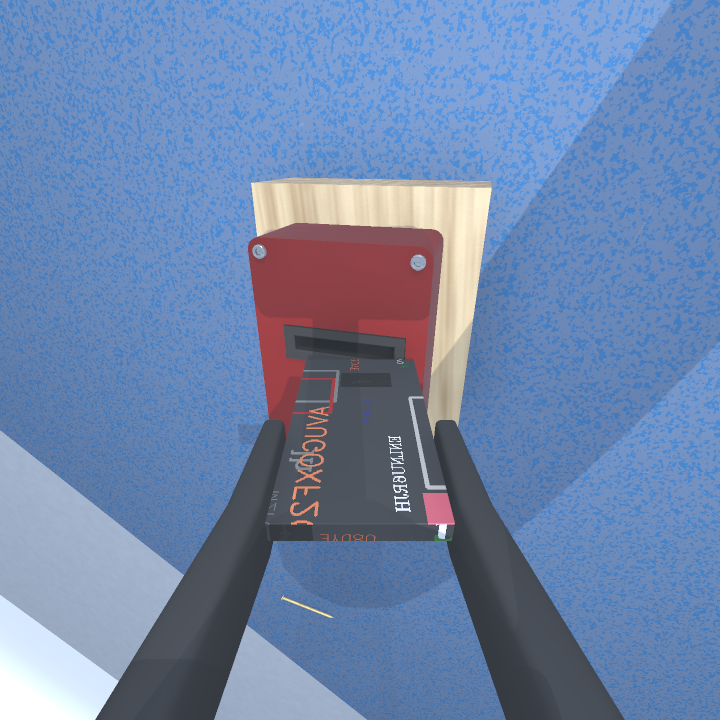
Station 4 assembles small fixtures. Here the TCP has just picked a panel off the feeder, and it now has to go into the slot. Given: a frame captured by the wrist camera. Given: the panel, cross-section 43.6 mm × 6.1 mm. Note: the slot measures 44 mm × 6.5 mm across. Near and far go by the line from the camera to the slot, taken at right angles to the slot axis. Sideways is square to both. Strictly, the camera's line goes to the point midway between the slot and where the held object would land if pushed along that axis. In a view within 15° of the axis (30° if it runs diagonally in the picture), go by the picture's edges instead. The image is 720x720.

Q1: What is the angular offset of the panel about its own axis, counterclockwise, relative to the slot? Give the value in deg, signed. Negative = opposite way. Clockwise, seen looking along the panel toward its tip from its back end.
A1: 0

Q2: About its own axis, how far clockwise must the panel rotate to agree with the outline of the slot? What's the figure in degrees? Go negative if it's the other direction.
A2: 0

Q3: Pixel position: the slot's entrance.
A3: [342, 349]

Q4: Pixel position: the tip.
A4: [360, 365]

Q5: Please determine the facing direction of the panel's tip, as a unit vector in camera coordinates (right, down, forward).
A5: [0.00, -0.47, 0.88]

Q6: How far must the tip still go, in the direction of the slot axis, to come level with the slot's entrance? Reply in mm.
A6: 6.1 mm

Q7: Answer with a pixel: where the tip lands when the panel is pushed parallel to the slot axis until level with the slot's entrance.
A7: [363, 359]
